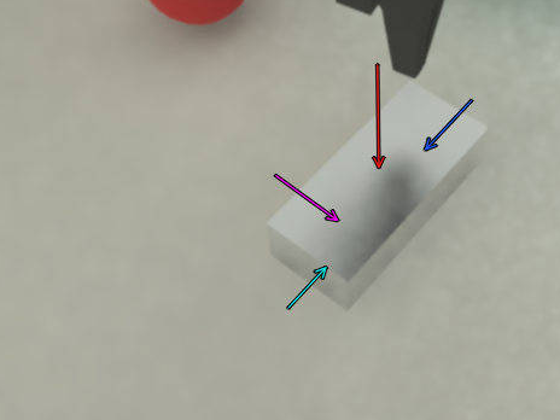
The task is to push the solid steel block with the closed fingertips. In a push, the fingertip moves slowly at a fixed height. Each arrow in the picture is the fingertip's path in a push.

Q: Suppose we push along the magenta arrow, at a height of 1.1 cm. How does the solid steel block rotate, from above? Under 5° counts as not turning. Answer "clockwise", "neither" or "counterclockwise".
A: counterclockwise

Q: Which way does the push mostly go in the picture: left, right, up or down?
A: right
